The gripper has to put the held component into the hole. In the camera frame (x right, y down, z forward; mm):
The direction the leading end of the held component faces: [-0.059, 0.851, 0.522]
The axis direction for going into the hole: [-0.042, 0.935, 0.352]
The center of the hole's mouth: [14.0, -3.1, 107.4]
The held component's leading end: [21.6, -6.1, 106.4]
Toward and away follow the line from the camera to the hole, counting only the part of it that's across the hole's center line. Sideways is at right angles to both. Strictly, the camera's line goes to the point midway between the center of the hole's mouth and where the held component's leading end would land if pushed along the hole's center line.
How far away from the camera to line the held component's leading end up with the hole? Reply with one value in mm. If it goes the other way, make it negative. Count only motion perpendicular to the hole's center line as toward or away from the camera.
-2
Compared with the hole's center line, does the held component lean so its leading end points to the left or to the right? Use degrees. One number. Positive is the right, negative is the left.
-3
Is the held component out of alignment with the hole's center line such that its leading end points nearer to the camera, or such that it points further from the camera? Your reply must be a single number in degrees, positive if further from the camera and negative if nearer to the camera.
11
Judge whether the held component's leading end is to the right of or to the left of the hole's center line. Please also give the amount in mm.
right, 7 mm
